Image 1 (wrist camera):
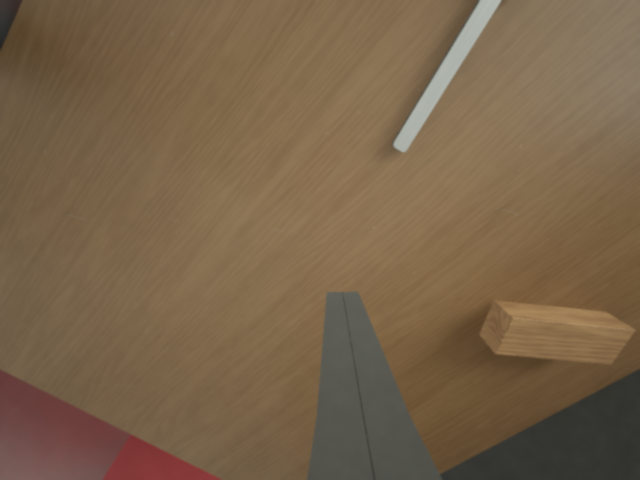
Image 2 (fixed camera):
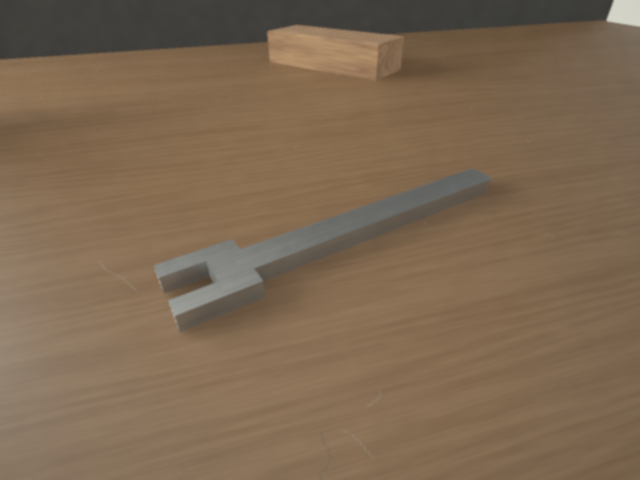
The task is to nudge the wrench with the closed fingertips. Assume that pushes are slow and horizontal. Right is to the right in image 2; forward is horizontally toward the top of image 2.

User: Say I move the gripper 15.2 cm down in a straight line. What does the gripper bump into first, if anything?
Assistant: Nothing
